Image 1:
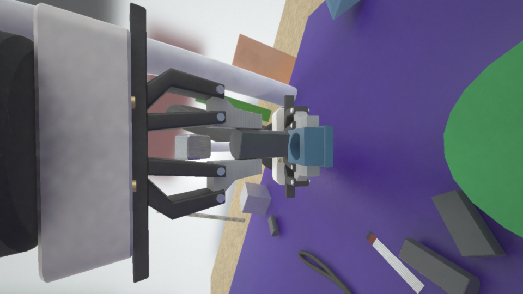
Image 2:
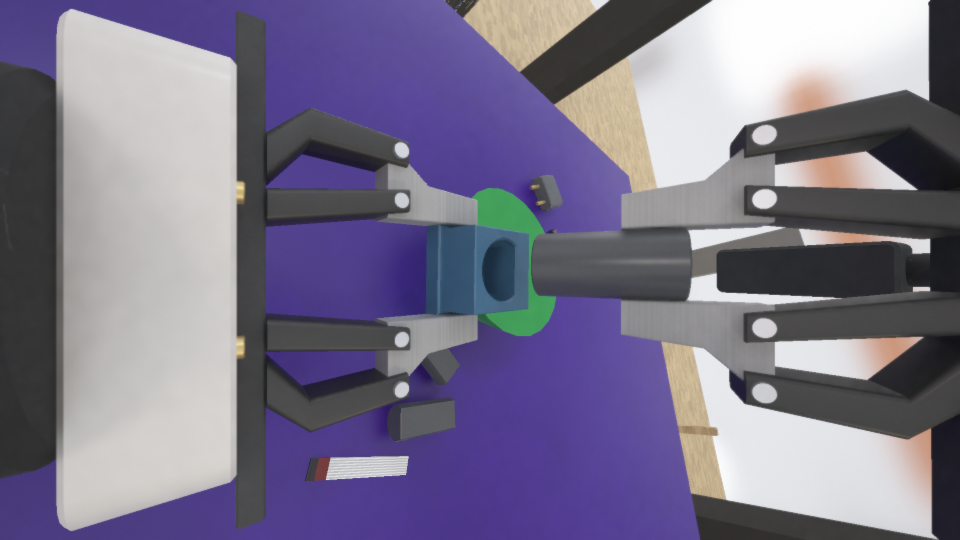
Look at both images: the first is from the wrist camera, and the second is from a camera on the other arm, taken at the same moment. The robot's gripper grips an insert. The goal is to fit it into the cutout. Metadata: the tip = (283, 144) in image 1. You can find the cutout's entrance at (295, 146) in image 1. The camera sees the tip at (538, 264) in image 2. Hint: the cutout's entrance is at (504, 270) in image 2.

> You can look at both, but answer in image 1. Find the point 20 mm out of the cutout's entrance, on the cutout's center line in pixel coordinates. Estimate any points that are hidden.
(272, 146)
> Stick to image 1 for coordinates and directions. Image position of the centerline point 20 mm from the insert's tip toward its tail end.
(262, 144)
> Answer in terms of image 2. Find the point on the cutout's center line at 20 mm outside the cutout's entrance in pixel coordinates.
(555, 270)
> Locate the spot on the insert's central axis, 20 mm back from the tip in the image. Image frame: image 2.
(604, 264)
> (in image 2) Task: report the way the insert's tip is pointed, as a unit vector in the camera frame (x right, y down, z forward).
[-0.91, 0.00, 0.41]
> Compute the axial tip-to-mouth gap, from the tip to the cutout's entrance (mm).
11.8
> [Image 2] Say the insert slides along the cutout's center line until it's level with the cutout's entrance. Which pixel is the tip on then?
(510, 265)
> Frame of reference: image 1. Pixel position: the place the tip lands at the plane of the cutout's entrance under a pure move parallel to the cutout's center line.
(297, 144)
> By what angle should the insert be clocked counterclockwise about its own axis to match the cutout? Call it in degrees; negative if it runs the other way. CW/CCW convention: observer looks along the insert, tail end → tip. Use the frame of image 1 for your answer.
+13
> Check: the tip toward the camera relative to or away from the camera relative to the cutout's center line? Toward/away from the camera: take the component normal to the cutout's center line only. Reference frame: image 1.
Toward
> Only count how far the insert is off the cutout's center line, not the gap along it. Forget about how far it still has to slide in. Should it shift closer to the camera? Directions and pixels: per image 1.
No
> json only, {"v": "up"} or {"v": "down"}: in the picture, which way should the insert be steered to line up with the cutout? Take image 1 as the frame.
{"v": "down"}
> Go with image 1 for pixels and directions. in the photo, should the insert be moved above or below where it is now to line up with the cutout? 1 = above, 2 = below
2
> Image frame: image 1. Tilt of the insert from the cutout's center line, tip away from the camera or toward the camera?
Away
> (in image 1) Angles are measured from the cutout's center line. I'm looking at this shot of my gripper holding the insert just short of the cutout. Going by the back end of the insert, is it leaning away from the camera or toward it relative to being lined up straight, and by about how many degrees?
Toward the camera, 20°
